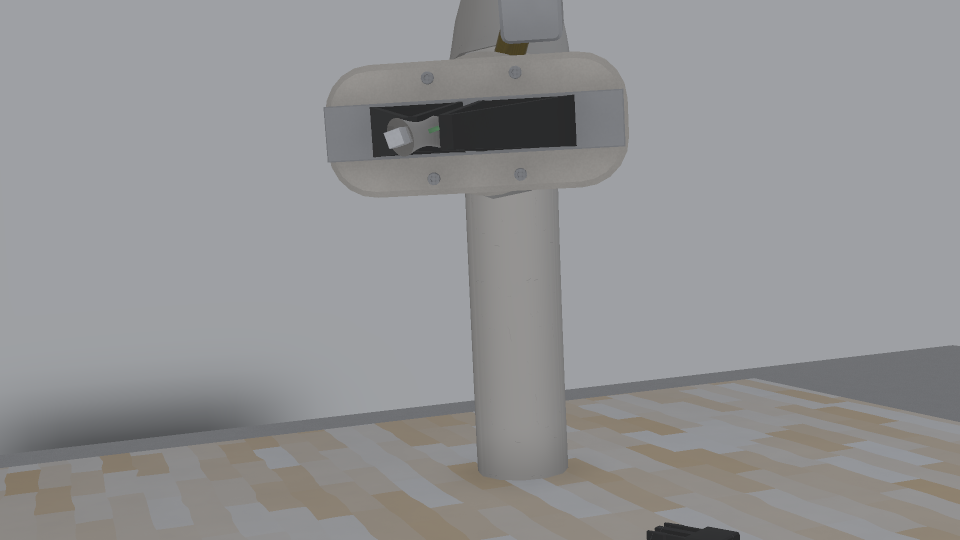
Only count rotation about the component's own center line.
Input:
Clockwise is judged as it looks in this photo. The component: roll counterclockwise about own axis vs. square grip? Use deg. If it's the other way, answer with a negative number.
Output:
17
